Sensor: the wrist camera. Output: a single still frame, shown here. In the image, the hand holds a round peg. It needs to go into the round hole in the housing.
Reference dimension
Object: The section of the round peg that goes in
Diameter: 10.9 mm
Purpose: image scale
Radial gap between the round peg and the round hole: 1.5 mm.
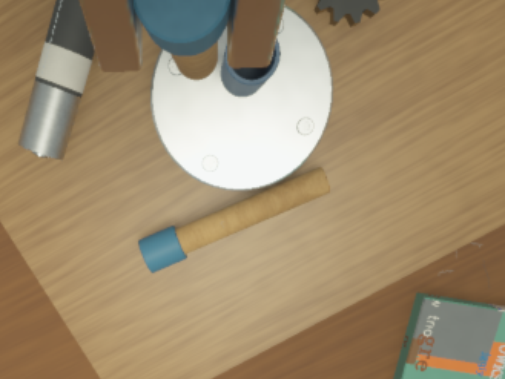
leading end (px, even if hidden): x=196, y=57

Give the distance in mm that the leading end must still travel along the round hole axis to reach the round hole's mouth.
Hard to tell from nearly end-on: probably 27 to 50 mm. A side view would settle it.

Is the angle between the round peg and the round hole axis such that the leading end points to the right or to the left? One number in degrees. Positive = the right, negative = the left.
+1

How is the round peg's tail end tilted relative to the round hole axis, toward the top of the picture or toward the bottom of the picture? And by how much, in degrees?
0 degrees

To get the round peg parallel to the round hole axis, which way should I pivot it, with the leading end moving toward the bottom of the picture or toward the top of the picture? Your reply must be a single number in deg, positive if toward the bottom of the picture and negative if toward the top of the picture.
0
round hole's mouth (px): x=252, y=54

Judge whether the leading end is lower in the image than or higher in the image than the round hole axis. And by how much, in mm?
4.5 mm lower

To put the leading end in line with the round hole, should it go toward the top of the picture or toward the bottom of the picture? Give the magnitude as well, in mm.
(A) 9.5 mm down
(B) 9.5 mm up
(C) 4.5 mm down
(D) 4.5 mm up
D
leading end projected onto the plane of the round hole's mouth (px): x=197, y=71
